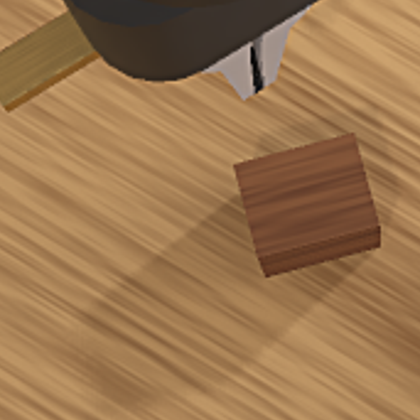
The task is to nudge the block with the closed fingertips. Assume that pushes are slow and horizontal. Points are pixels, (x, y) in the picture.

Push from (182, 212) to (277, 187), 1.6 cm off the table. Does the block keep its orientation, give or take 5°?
No
